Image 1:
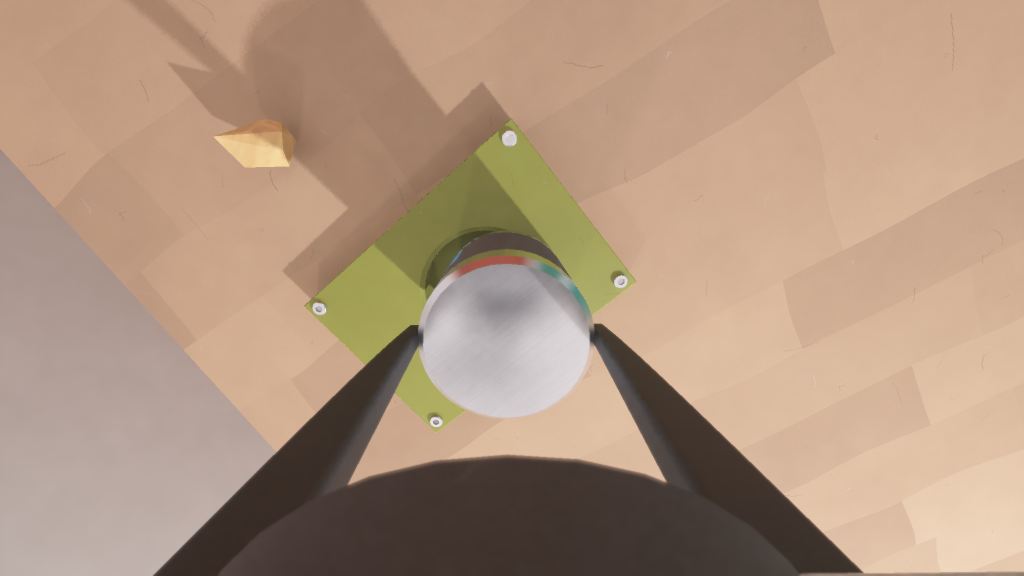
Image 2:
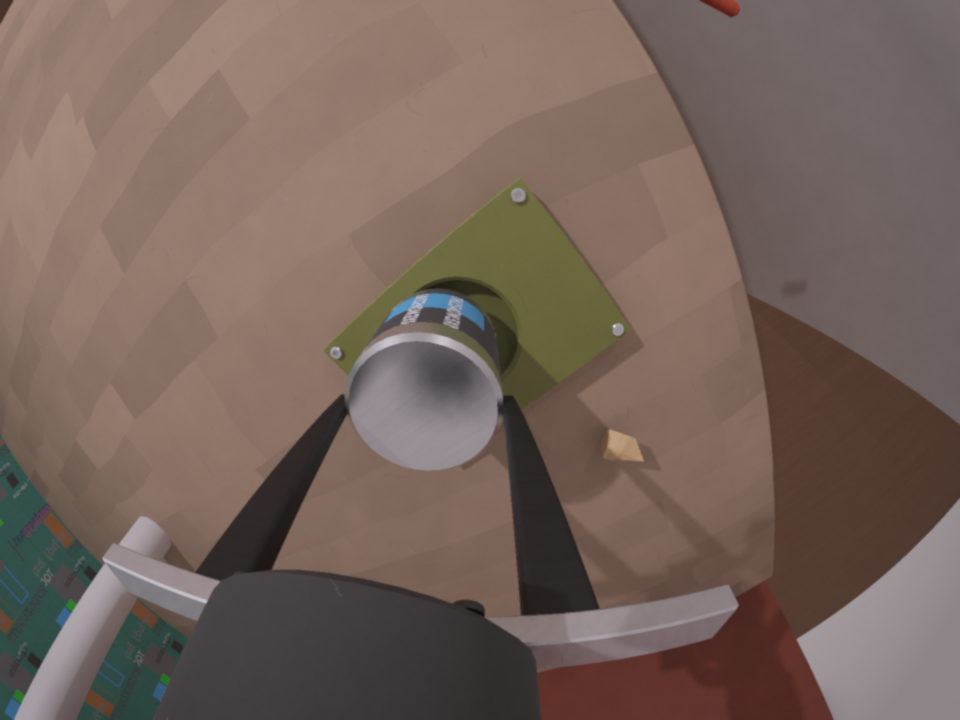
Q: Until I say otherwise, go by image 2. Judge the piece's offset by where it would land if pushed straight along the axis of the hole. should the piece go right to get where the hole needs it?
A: yes
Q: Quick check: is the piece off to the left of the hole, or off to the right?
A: It's off to the left.
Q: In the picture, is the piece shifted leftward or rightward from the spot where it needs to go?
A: It's shifted leftward.
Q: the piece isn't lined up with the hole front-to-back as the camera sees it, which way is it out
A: back, away from the camera
